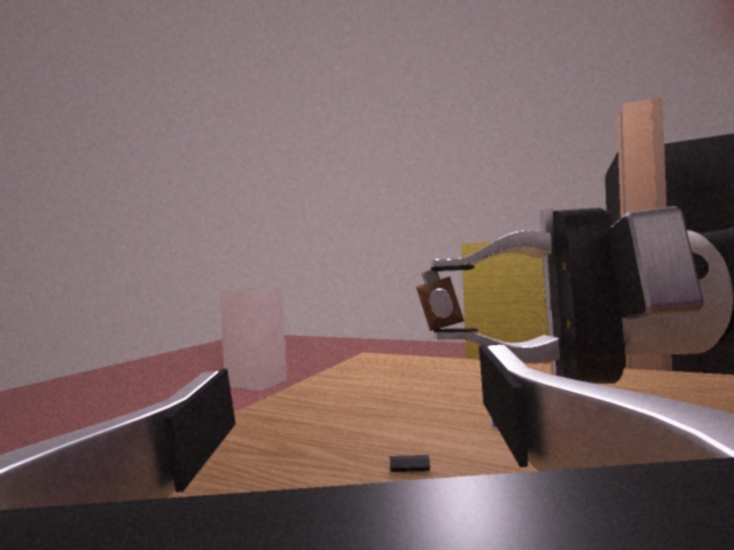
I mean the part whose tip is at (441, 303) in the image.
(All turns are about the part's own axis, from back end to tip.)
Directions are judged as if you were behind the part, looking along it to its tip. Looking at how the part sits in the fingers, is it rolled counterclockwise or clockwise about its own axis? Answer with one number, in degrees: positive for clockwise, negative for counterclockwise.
15

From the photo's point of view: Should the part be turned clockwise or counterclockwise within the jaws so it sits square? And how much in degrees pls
Clockwise, 15°

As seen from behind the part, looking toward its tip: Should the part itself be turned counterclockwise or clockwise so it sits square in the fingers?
Counterclockwise

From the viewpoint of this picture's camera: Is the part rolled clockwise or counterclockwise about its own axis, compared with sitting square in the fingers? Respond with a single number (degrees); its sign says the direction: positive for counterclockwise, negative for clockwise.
15
